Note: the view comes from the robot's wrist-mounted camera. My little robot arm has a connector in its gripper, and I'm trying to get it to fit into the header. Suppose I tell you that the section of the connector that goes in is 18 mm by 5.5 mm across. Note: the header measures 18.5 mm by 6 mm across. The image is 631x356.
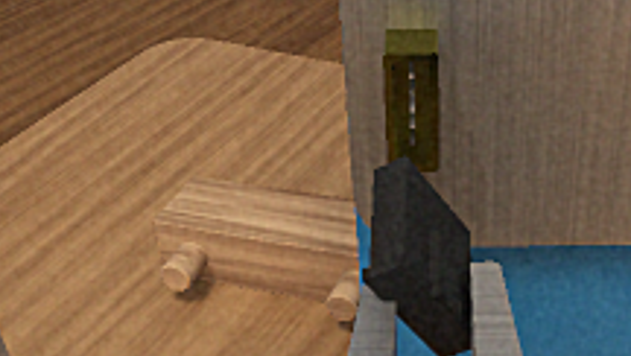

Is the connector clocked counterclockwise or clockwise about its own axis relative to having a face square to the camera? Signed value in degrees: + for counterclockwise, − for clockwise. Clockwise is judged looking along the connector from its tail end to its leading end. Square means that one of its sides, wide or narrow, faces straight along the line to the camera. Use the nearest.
+32
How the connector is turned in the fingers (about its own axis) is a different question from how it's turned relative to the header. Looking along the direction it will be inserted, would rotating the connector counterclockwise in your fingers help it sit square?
No
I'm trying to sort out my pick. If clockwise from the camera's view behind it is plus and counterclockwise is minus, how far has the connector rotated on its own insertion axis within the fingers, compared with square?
-31°
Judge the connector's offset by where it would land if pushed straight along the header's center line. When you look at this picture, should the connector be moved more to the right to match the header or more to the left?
left
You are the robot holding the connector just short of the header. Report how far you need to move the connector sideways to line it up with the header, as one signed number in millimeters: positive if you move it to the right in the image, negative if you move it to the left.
-2 mm
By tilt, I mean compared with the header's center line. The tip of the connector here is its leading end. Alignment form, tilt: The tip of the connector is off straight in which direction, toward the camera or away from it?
The tip is off straight by 13° toward the camera.
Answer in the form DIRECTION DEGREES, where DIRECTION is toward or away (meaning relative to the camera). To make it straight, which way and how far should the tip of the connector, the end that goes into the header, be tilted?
away 13
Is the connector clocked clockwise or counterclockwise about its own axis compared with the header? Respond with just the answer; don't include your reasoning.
counterclockwise
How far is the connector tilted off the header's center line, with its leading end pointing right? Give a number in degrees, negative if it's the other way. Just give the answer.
0
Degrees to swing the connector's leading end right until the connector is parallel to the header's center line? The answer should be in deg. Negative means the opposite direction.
0
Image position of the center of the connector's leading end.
(423, 201)
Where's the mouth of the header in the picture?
(412, 114)
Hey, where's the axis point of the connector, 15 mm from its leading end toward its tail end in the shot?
(423, 281)
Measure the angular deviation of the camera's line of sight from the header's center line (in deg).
28
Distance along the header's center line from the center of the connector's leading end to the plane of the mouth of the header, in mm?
26 mm
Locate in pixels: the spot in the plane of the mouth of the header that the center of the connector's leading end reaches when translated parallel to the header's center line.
(423, 114)
